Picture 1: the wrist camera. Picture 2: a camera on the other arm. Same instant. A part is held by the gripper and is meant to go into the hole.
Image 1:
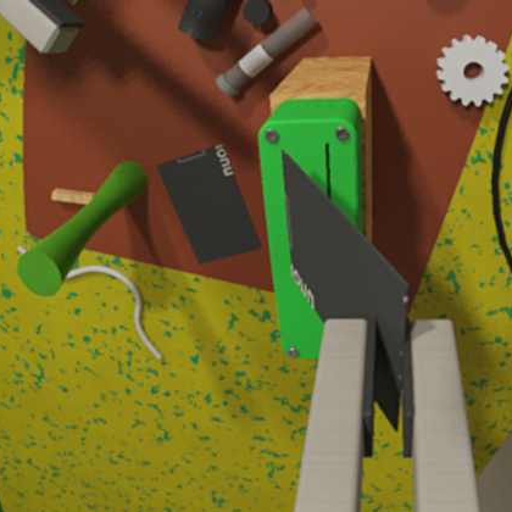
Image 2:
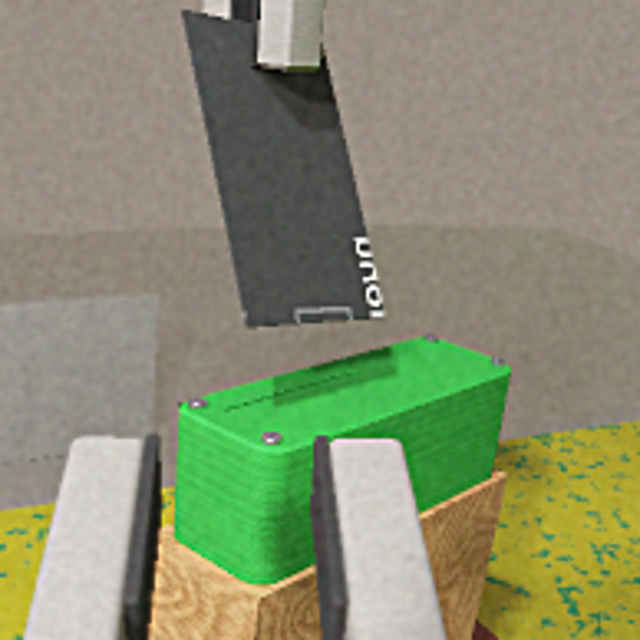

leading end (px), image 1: [287, 216]
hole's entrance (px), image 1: [329, 206]
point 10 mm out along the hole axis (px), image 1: [327, 216]
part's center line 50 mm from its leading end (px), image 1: [343, 291]
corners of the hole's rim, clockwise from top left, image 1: [325, 145], [329, 145], [334, 262], [330, 262]
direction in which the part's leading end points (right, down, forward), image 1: [-0.46, -0.60, 0.66]
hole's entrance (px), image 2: [294, 389]
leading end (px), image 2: [320, 322]
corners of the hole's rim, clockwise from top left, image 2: [225, 408], [351, 371], [355, 372], [228, 409]
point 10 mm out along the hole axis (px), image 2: [297, 355]
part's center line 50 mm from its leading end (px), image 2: [282, 142]
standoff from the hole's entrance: 25 mm
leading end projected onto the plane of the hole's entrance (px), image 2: [311, 409]
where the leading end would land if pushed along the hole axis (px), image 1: [296, 190]
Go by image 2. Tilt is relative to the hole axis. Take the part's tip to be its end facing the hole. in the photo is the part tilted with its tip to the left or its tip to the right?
right
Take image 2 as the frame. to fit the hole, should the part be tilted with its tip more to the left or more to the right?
left
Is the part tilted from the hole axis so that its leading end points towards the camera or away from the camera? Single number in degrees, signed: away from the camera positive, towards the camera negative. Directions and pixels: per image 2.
-23.3
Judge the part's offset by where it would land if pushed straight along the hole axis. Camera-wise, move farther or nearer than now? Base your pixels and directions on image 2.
Farther
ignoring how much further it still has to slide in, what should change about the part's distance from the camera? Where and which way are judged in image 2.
make it farther
